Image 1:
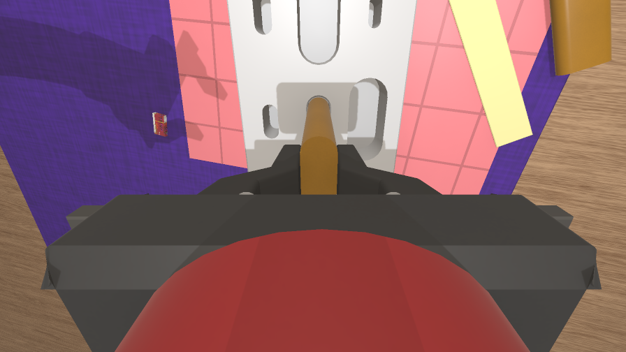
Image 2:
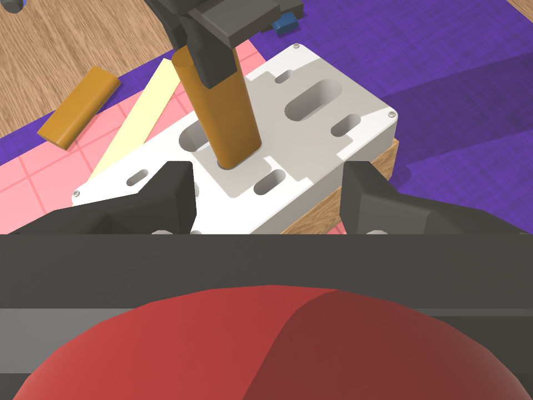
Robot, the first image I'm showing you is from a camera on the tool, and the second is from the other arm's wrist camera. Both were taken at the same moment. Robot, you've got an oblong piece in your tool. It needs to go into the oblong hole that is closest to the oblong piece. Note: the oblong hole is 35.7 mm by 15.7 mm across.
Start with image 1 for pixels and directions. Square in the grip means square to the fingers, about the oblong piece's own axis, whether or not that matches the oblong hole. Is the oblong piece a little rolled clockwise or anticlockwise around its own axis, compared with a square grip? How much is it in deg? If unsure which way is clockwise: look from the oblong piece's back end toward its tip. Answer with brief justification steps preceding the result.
Across its tip, its midline runs from (308, 122) to (328, 122)
Square in the fingers, that would run from (308, 122) to (328, 122)
So it's rolled about 0°
=> 0°
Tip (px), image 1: (318, 122)
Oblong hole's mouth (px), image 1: (318, 122)
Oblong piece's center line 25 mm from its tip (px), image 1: (318, 131)
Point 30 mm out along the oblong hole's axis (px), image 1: (318, 134)
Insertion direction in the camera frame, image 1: [0.00, -0.42, 0.91]
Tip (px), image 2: (240, 151)
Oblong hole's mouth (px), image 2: (240, 151)
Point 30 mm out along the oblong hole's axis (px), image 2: (230, 124)
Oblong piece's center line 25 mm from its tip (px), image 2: (232, 129)
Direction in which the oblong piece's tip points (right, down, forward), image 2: [0.16, 0.48, 0.86]
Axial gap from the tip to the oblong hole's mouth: 0.2 mm
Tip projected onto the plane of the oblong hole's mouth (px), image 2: (240, 151)
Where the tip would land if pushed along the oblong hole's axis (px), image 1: (318, 122)
